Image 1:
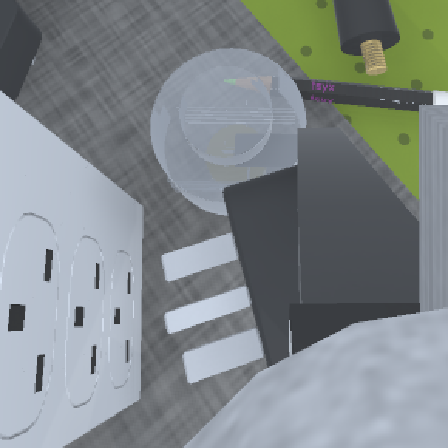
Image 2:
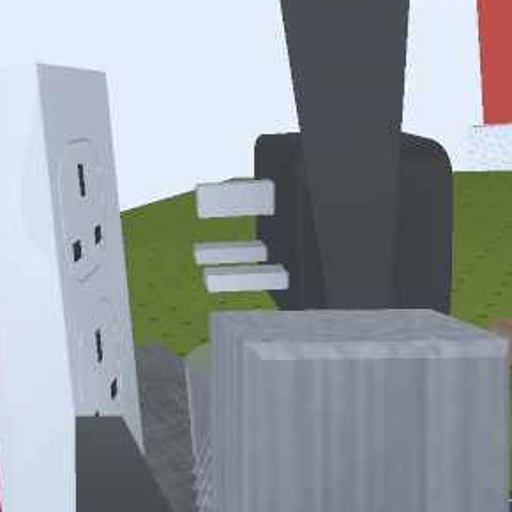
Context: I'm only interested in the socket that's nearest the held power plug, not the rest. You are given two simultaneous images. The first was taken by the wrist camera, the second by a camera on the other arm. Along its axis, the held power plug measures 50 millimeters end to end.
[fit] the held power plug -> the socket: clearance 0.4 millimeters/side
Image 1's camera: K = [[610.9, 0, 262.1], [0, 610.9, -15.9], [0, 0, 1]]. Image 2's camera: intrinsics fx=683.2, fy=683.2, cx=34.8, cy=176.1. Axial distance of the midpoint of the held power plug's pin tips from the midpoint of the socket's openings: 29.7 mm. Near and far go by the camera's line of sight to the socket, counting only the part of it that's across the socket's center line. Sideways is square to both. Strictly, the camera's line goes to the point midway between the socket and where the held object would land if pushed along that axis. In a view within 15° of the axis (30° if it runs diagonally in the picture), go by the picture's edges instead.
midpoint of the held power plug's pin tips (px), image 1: [170, 320]
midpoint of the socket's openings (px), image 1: [29, 317]
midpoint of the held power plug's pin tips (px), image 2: [197, 229]

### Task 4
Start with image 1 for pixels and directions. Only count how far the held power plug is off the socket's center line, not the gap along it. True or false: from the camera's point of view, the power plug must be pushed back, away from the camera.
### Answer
False

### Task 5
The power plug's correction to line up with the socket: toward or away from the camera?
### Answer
Toward
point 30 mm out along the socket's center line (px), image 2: [197, 200]
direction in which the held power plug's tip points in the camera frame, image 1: [-0.96, 0.25, -0.16]
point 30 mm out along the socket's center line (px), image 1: [167, 305]
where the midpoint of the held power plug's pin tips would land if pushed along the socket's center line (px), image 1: [39, 331]
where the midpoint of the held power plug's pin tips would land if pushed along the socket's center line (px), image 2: [84, 235]

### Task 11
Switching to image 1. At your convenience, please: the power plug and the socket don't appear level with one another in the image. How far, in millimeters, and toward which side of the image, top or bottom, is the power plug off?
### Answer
Toward the bottom, 3 mm

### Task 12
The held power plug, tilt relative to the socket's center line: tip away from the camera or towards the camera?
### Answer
towards

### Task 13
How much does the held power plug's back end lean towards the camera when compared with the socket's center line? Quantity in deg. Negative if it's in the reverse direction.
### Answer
-2

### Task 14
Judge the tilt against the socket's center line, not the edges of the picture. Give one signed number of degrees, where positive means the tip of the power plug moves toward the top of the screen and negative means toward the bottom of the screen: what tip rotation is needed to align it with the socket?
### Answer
13

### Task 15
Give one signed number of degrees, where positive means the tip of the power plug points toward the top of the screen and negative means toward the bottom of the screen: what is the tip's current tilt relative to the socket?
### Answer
-13

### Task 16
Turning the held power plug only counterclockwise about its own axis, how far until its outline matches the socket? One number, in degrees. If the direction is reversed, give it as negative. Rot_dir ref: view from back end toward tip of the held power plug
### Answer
-4
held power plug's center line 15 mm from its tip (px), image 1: [234, 298]
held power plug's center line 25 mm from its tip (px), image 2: [300, 224]
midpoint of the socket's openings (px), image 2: [84, 207]

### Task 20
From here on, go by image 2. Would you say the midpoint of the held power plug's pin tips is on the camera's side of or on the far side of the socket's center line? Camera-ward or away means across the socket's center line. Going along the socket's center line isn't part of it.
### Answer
camera's side
